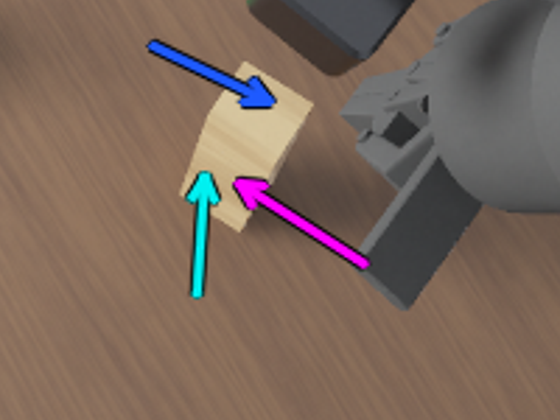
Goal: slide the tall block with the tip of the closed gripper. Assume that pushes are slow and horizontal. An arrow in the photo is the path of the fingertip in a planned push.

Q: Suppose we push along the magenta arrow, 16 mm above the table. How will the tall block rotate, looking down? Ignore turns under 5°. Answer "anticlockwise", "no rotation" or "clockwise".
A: no rotation
